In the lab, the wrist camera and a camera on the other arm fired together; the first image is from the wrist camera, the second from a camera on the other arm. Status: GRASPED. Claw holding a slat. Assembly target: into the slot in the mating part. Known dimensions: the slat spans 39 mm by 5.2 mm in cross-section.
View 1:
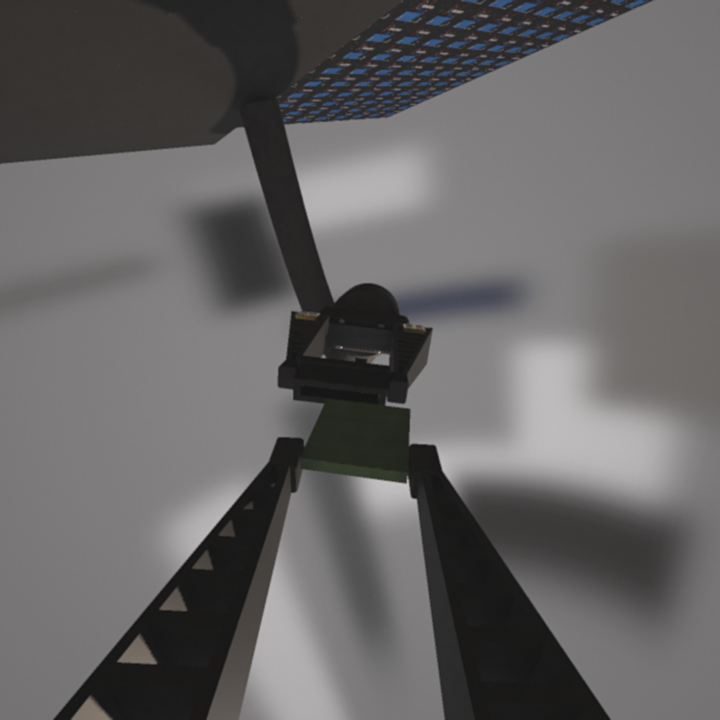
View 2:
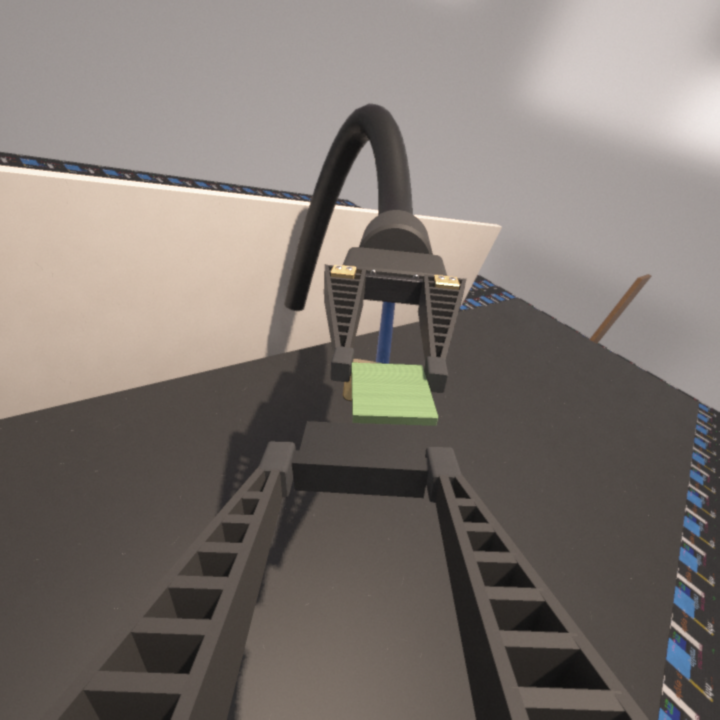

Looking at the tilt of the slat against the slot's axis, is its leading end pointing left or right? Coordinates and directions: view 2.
Right
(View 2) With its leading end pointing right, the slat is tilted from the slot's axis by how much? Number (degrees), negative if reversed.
5
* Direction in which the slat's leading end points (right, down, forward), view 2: [0.03, 0.55, -0.84]
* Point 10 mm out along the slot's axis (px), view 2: [363, 418]
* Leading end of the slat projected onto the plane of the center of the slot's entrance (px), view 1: [368, 394]
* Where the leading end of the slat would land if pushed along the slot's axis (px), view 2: [395, 440]
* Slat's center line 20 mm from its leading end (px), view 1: [361, 433]
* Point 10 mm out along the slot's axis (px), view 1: [337, 405]
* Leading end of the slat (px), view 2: [395, 420]
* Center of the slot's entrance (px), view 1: [339, 395]
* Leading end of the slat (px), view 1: [367, 408]
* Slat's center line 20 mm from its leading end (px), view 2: [390, 393]
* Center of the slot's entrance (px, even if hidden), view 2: [362, 434]
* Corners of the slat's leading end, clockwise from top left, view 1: [326, 398], [410, 408], [409, 417], [326, 408]
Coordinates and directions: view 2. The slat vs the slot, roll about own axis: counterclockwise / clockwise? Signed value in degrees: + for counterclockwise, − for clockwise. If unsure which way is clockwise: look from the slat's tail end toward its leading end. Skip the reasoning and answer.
3
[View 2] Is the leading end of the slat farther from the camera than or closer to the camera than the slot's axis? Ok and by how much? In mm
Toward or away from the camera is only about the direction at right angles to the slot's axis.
2.6 mm farther
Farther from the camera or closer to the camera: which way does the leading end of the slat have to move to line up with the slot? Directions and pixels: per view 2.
Closer
